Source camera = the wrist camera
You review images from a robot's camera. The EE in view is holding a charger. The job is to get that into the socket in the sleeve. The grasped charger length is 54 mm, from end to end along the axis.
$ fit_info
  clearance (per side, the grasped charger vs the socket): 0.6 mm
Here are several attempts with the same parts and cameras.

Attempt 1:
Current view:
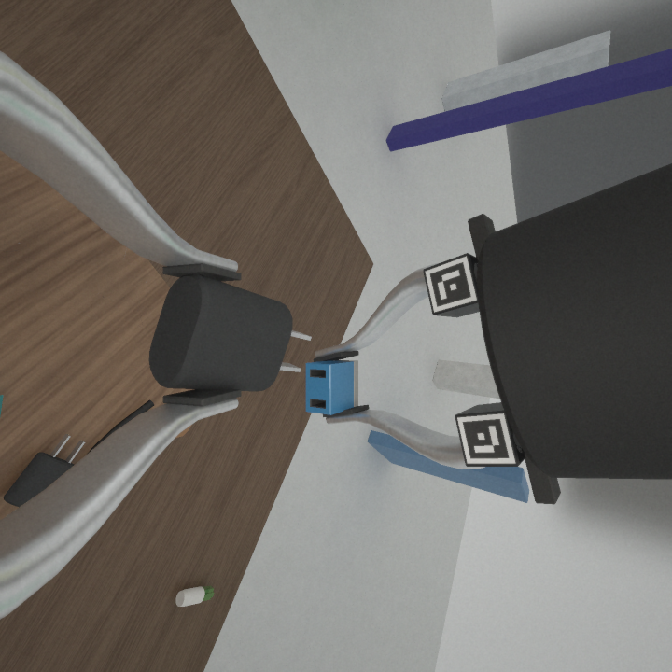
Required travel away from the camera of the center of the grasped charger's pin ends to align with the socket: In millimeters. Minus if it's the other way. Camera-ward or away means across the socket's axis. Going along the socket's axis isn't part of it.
4

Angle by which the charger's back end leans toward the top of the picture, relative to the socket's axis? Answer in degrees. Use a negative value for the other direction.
9

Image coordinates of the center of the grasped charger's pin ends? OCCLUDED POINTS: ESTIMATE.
(300,352)

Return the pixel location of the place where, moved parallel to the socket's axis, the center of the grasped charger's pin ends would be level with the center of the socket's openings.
(321,350)

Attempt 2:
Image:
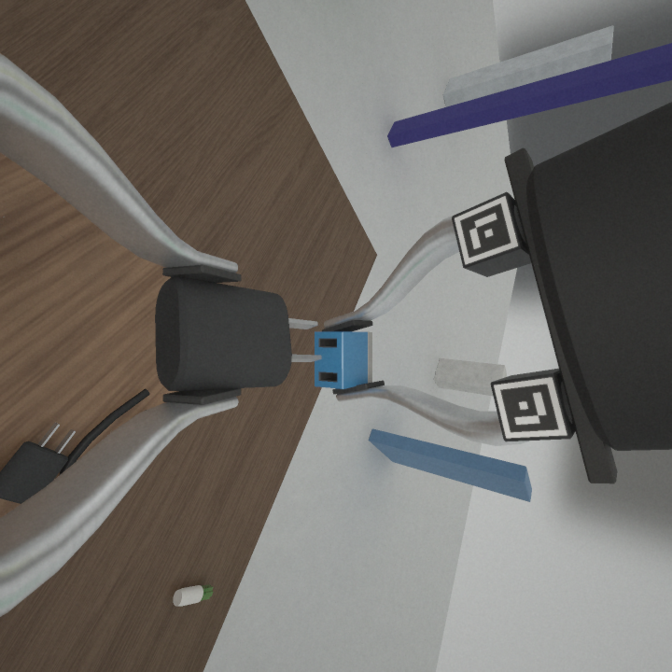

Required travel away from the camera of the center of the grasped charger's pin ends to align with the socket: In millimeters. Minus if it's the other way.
-4

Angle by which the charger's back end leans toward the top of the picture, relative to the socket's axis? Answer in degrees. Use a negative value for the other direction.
5

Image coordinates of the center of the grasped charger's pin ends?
(314,342)

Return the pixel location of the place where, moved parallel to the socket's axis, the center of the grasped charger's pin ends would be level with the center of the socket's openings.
(318,341)

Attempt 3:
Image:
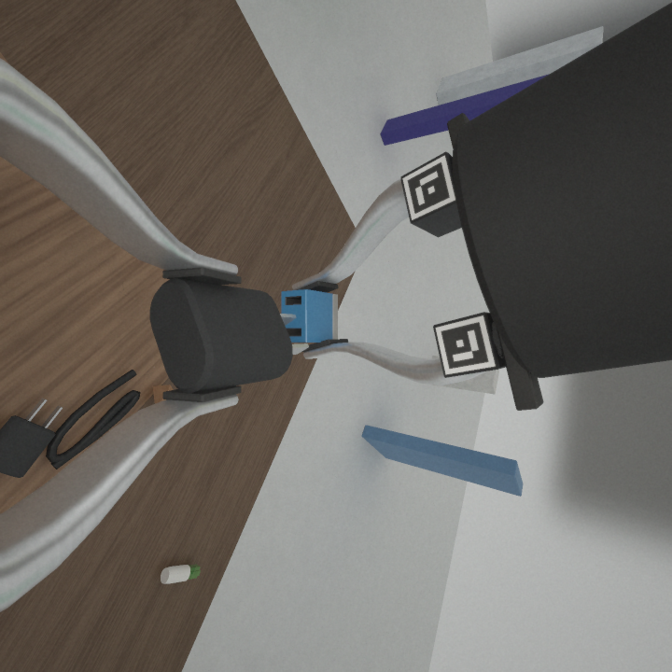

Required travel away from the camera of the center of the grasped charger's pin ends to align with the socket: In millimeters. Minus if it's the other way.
4

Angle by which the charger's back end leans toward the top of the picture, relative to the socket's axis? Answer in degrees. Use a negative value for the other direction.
0

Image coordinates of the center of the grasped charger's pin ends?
(296,334)

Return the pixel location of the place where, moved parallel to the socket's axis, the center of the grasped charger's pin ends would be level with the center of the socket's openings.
(300,334)

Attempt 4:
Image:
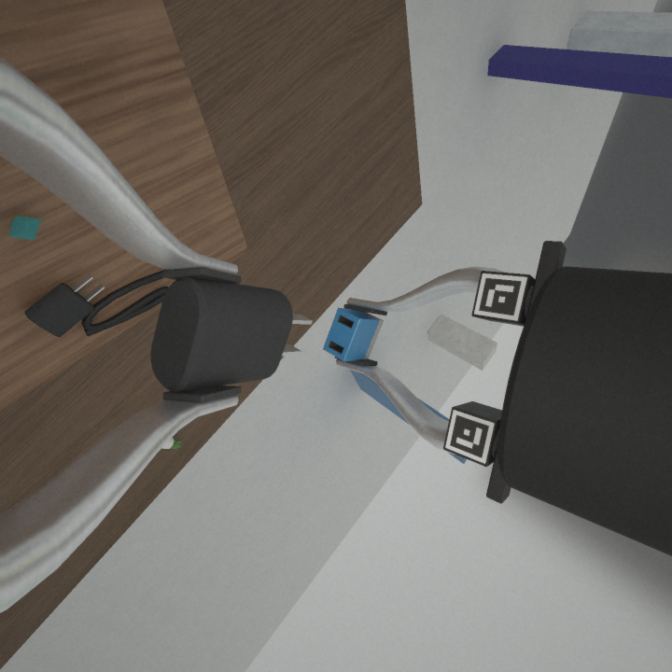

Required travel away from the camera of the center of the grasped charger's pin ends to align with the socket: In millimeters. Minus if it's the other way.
0

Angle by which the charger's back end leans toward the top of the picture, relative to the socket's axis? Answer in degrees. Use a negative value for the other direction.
0

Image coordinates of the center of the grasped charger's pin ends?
(301,334)

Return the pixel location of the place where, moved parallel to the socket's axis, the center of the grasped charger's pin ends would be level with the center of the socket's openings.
(340,334)

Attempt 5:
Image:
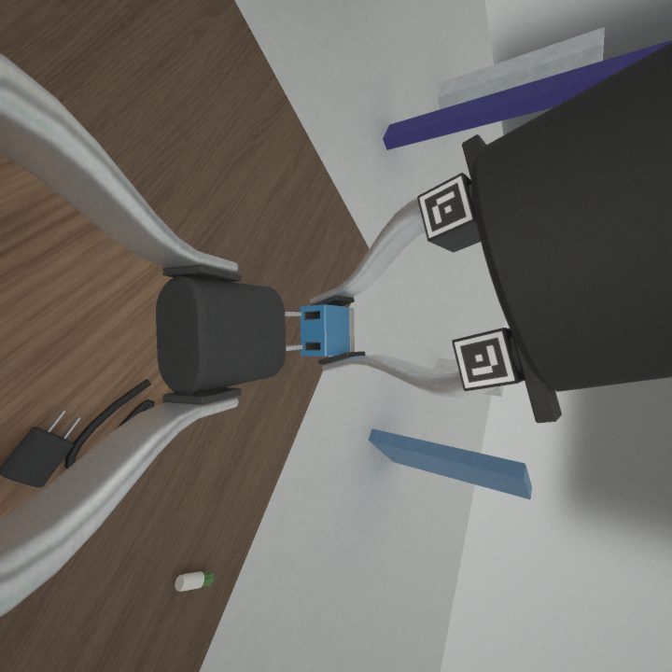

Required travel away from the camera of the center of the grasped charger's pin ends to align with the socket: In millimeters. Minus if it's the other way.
-1

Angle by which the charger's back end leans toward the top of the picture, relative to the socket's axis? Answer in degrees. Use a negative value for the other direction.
-2

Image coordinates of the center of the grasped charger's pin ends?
(295,330)

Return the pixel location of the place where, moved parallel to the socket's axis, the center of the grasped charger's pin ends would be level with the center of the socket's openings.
(311,330)

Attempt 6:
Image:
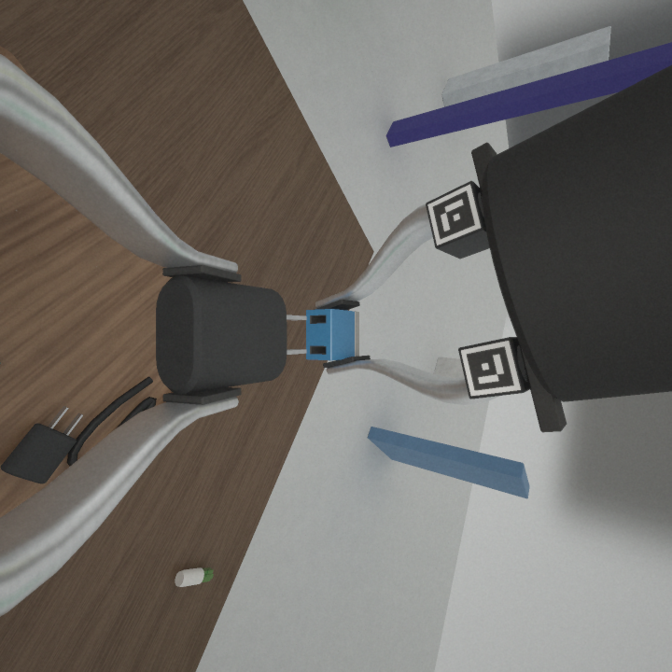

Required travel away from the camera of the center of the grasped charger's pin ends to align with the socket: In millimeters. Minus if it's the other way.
0

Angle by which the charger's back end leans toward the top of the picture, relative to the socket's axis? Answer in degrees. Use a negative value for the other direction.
0

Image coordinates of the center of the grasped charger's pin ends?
(300,334)

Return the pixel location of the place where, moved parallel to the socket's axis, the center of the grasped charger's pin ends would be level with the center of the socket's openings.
(317,334)

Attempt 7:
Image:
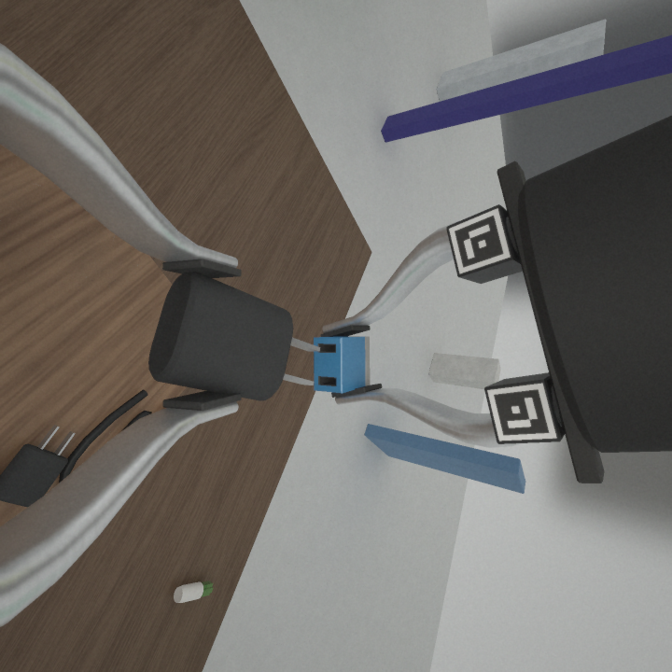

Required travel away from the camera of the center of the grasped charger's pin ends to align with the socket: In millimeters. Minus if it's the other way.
-2

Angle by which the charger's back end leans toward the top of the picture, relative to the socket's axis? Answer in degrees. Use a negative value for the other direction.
19

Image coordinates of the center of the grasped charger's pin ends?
(311,366)

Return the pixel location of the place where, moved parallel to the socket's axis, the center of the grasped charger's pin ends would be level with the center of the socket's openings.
(322,364)

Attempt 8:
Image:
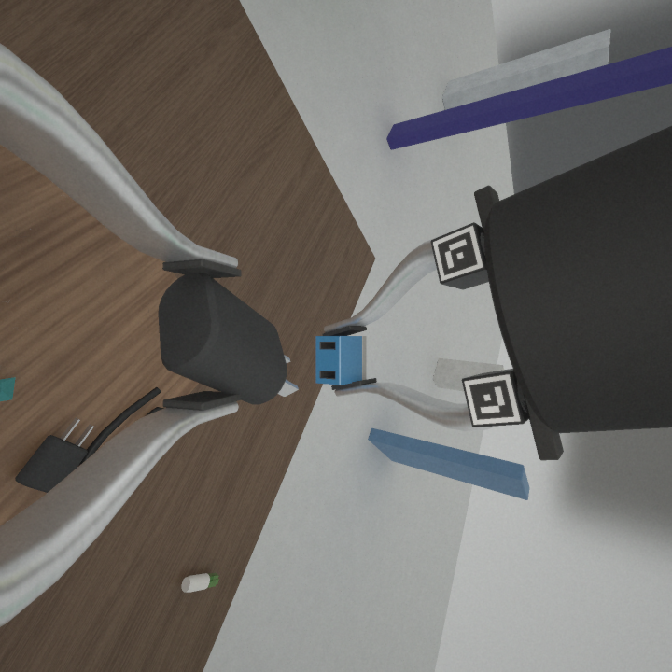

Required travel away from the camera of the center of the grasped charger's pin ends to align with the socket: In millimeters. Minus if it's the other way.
-4

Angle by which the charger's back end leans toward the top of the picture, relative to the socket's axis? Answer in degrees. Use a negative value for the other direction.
22

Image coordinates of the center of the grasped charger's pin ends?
(287,377)

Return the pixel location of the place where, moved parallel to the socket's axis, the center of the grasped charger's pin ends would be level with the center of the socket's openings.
(322,372)
